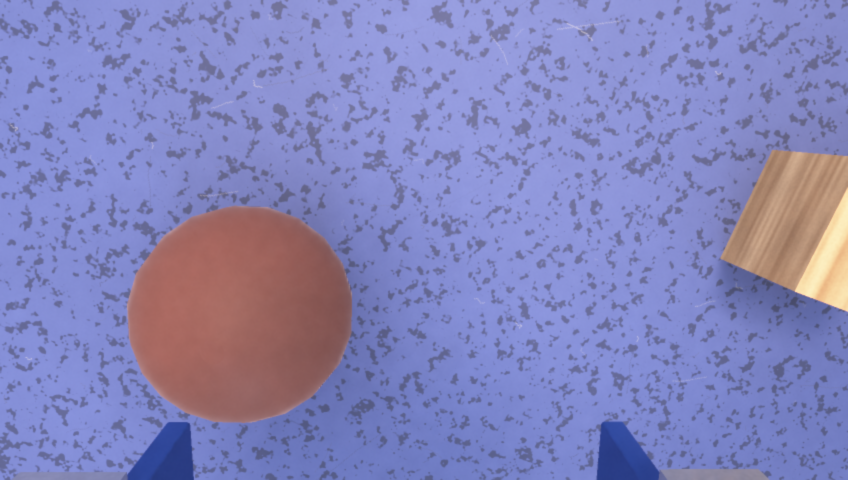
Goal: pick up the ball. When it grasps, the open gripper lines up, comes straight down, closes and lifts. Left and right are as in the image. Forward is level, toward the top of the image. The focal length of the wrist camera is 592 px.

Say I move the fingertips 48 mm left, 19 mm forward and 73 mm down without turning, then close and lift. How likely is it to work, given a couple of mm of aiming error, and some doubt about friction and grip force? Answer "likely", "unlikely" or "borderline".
likely
